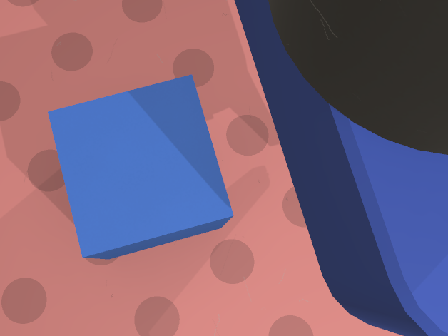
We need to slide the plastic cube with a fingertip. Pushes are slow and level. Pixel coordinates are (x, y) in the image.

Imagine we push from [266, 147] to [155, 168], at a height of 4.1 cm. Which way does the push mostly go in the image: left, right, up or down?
left

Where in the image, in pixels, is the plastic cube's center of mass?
[145, 177]

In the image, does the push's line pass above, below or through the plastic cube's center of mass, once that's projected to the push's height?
Through it

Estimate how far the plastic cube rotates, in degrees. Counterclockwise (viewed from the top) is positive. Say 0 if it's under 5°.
0
